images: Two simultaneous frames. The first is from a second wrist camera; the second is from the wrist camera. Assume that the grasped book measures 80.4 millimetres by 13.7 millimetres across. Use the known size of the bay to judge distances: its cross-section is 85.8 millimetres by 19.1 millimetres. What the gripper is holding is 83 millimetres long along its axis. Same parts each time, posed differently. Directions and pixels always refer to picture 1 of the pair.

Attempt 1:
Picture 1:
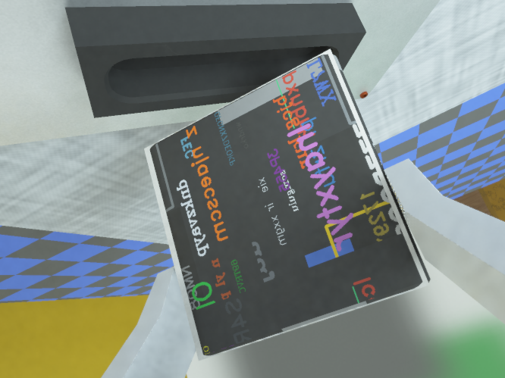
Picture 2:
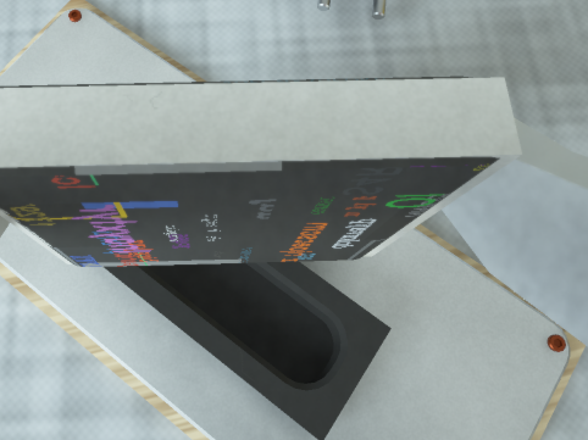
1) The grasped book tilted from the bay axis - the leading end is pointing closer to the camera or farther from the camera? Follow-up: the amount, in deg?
0°

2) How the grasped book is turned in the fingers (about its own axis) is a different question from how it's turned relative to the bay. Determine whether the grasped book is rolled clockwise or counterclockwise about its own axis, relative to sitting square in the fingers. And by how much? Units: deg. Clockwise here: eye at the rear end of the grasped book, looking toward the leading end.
0°

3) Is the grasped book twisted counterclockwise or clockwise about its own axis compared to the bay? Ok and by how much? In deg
38° counterclockwise

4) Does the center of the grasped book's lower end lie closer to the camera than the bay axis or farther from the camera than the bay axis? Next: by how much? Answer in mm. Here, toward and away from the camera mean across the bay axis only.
6 mm farther
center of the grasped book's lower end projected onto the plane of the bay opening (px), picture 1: [230, 86]
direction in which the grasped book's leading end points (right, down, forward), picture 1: [-0.31, -0.92, 0.24]

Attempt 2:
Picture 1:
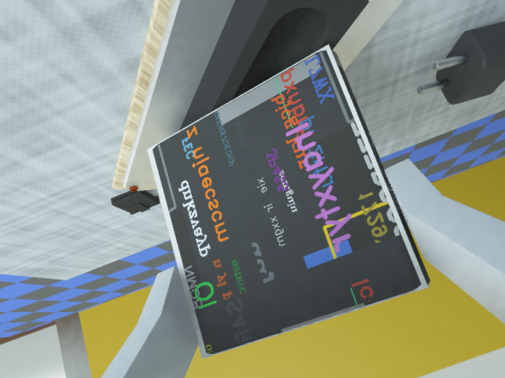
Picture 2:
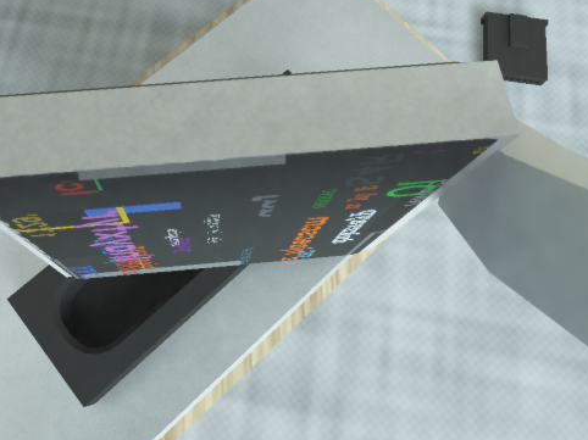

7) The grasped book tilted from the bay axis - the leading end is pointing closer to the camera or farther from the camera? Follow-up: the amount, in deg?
1° closer

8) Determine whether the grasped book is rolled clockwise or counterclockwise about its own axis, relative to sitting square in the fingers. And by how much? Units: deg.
4° counterclockwise

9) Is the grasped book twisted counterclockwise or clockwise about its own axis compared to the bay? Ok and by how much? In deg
36° clockwise

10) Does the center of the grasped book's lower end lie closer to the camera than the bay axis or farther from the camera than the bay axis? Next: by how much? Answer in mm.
4 mm closer
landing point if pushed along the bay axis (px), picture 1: [237, 104]
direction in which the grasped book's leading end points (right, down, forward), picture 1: [-0.31, -0.93, 0.22]

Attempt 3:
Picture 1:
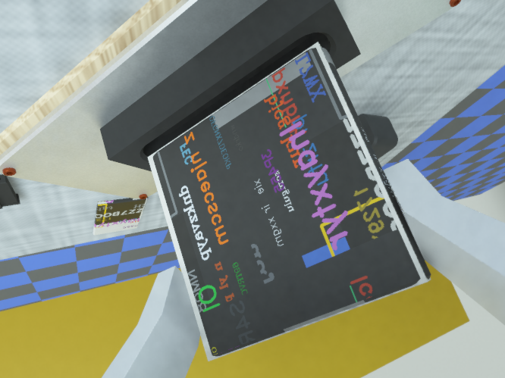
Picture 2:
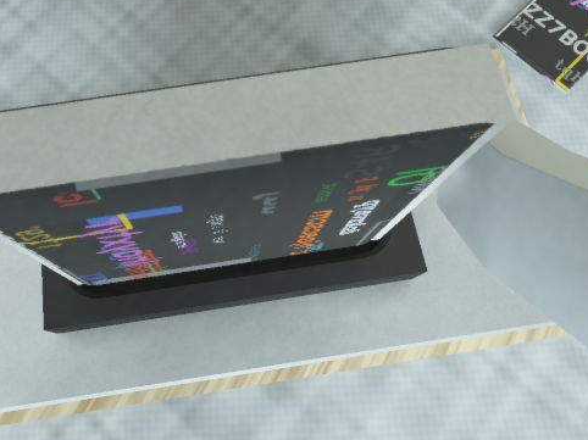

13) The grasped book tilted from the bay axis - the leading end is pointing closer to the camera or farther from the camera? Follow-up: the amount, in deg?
0°

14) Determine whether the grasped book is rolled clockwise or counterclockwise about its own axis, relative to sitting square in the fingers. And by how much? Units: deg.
7° counterclockwise

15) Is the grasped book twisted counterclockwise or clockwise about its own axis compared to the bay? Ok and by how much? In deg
0°

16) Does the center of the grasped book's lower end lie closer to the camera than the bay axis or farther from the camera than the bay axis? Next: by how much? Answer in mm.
2 mm closer
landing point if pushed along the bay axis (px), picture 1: [231, 105]
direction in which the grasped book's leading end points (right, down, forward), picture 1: [-0.34, -0.91, 0.24]
